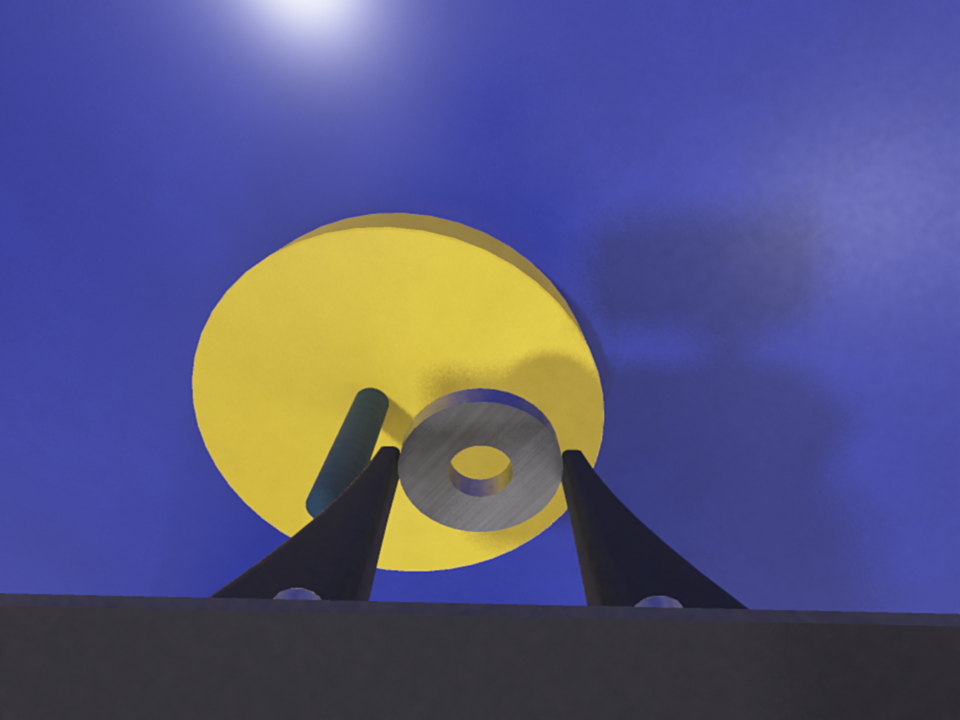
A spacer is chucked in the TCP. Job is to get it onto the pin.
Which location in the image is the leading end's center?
x=480, y=455
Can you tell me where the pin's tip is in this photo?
x=329, y=507
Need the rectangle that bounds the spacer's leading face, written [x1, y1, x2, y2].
[401, 387, 558, 513]
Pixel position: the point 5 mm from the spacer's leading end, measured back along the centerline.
x=480, y=470
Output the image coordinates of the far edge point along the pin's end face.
x=326, y=524
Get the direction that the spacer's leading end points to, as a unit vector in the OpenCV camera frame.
[-0.01, -0.45, 0.89]
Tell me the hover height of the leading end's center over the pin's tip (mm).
6.7
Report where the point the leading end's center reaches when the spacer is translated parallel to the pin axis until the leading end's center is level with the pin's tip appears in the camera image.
x=480, y=436
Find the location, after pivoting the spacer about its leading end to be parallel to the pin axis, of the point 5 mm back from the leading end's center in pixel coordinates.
x=480, y=471
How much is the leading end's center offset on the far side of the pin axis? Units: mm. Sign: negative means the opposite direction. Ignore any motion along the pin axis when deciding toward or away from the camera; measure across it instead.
-30.8
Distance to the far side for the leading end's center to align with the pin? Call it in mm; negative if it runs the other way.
30.8
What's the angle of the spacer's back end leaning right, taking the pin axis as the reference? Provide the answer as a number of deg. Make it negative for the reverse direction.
1
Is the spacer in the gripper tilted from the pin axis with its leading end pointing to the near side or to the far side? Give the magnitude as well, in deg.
1° to the far side
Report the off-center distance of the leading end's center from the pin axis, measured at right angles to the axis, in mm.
43.4
